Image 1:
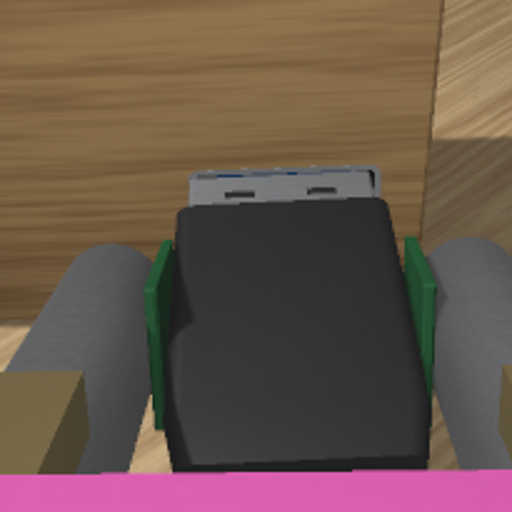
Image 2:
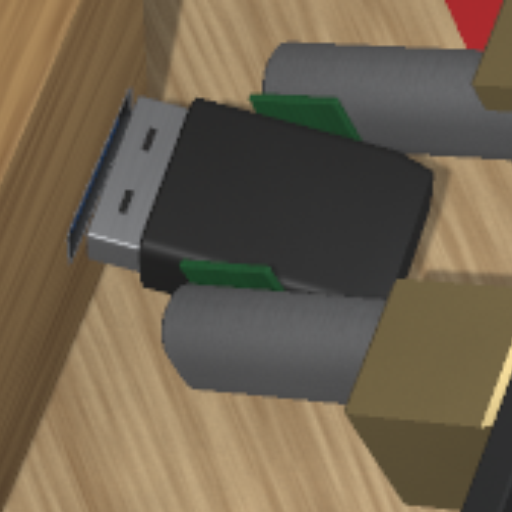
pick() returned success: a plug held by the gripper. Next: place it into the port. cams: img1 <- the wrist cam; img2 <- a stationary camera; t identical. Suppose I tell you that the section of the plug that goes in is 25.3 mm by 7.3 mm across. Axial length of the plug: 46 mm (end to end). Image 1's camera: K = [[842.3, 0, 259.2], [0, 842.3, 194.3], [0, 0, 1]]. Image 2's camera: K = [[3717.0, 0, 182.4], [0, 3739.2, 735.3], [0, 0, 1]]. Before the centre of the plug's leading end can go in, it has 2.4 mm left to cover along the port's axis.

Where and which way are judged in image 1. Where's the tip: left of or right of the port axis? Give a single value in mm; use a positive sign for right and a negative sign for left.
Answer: -1

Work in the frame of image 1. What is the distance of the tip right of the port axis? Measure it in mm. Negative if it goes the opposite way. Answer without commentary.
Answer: -1

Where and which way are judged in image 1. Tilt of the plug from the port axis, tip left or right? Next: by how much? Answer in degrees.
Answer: Left, 2°

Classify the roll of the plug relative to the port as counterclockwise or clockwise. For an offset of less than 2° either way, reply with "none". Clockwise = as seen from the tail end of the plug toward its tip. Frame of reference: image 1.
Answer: none

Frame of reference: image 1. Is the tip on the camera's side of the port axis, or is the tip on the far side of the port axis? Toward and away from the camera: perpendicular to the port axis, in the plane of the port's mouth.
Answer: Camera's side
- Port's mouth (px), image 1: [285, 193]
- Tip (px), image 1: [280, 193]
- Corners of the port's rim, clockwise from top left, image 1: [194, 176], [374, 169], [373, 210], [200, 216]
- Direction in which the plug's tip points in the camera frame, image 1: [-0.03, -0.66, 0.75]
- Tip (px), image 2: [113, 176]
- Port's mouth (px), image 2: [100, 175]
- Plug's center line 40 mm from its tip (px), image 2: [368, 246]
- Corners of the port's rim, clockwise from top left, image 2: [129, 90], [130, 118], [70, 260], [68, 234]
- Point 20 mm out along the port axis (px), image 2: [225, 214]
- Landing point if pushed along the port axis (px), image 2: [97, 171]
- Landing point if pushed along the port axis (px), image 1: [279, 182]

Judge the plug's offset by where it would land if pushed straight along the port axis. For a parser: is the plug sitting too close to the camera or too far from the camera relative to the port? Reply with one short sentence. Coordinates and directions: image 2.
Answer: It is too close to the camera.

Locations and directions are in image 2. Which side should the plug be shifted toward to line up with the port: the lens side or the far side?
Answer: the far side
